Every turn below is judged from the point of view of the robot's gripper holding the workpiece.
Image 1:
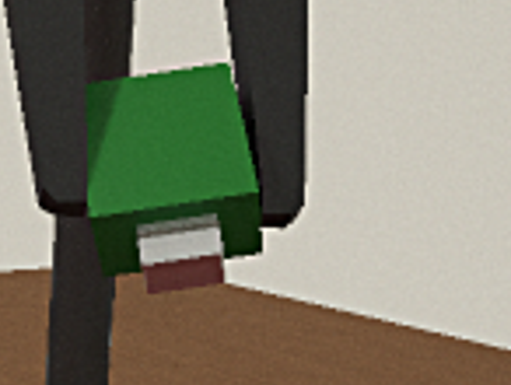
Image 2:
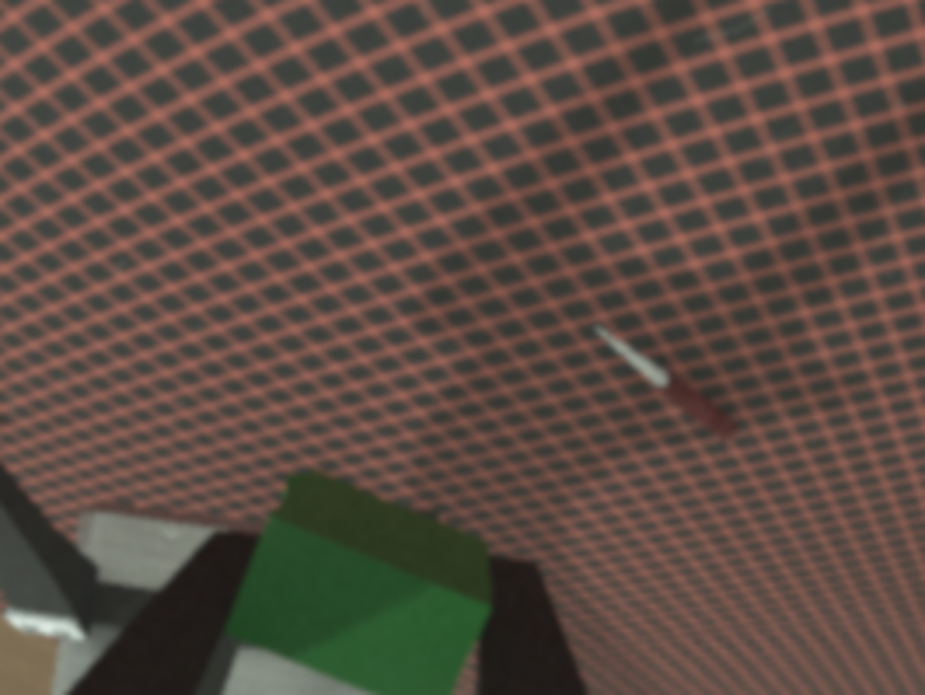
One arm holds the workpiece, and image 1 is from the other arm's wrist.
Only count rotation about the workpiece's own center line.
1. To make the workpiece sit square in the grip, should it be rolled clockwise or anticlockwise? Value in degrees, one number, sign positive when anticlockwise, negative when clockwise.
18

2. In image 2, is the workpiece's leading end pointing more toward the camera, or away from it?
Away

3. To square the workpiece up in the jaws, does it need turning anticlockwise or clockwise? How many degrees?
Anticlockwise, 18°

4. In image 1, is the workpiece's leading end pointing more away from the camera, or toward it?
Toward
